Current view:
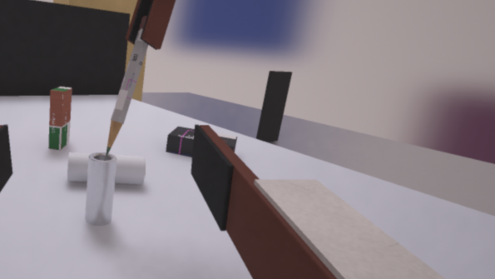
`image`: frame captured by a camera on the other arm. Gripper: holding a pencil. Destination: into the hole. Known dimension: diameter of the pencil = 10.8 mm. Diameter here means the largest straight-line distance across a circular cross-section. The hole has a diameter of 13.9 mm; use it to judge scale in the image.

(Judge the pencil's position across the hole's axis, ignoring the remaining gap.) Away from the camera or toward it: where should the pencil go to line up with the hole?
Away from it

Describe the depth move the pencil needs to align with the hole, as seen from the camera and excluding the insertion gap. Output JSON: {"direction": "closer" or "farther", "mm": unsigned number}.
{"direction": "farther", "mm": 6}

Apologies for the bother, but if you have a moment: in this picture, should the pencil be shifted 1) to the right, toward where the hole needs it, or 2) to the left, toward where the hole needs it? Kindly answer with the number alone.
2

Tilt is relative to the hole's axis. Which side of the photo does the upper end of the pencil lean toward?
The right.

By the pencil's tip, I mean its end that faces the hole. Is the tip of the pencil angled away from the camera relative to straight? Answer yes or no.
no

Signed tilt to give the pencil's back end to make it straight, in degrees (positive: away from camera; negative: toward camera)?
-17°
